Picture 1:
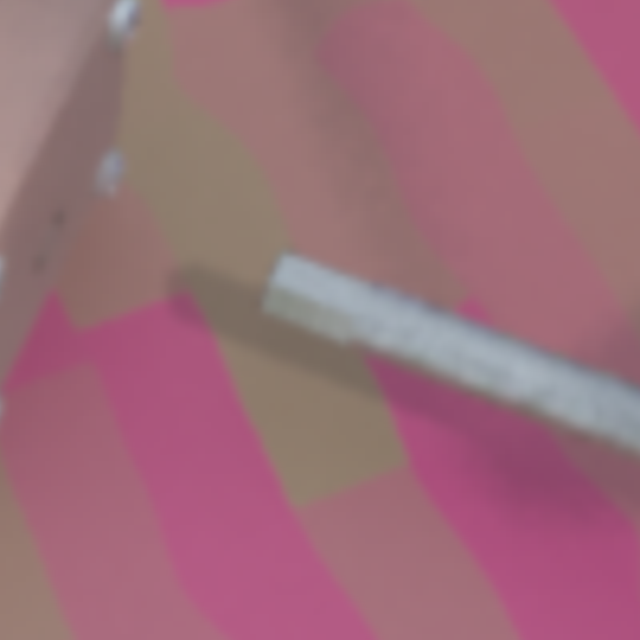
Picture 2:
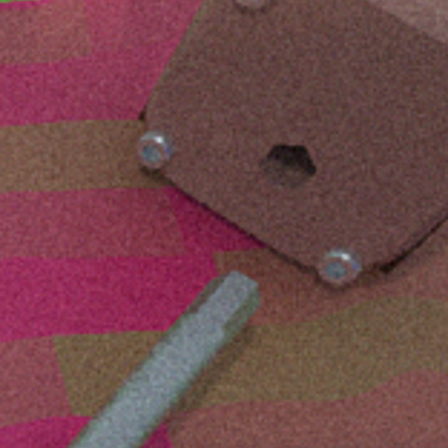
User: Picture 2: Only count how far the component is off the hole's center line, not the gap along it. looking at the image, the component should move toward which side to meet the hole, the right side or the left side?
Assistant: the left side

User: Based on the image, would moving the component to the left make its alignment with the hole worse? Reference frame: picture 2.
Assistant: No

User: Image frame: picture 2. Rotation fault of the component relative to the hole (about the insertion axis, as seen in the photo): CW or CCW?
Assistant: CW
